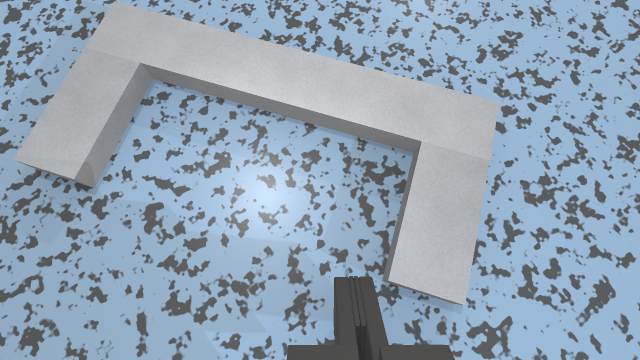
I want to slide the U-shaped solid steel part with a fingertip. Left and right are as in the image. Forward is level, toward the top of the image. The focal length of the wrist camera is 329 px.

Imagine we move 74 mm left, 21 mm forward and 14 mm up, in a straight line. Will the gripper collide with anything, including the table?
No.

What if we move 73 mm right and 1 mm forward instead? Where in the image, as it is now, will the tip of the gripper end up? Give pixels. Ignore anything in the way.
(583, 296)
